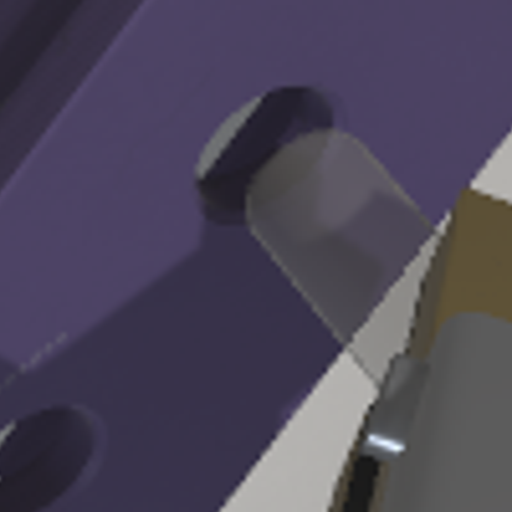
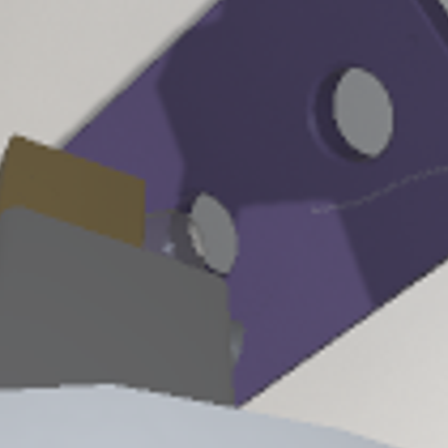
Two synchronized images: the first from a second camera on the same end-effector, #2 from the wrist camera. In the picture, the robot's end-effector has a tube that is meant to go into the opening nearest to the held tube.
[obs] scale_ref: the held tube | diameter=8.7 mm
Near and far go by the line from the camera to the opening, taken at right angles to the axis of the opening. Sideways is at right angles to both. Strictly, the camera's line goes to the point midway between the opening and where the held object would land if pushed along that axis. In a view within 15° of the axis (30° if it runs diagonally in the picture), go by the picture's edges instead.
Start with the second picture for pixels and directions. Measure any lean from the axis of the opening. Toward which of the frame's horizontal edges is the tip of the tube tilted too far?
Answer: Toward the bottom edge
